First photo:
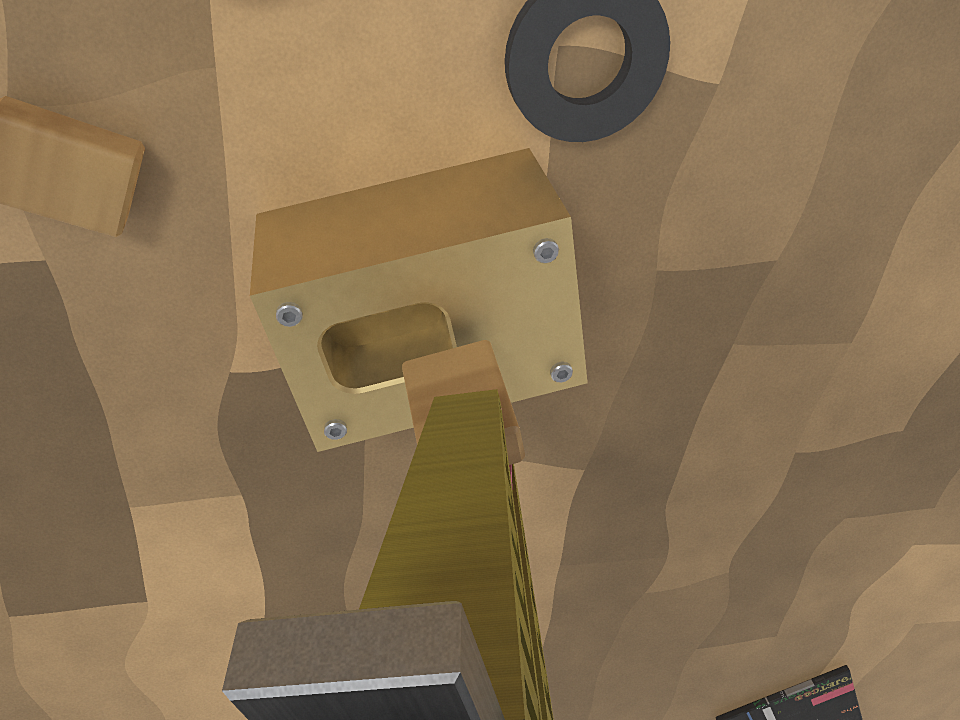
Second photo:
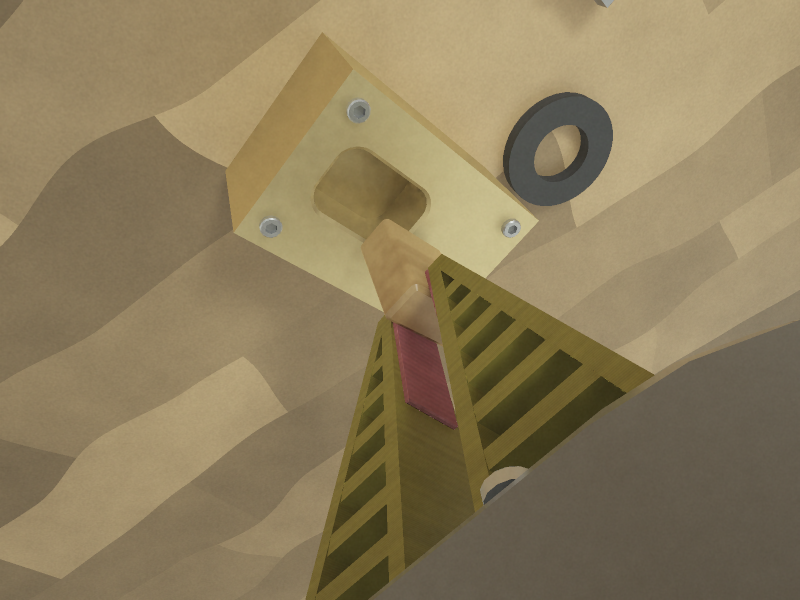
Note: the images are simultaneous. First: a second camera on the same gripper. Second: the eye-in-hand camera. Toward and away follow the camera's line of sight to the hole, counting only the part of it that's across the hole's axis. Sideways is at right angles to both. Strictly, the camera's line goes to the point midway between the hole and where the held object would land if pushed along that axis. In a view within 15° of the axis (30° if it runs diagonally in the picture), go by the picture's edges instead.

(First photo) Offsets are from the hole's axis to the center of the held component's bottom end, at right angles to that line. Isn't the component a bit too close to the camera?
No
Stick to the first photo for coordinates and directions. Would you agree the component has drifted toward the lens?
No
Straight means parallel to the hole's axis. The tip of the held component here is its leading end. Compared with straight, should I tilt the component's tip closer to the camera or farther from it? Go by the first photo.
Farther from the camera.
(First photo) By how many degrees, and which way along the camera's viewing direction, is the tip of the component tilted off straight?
3° toward the camera
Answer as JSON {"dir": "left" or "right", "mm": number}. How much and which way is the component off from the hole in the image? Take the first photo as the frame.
{"dir": "right", "mm": 11.0}
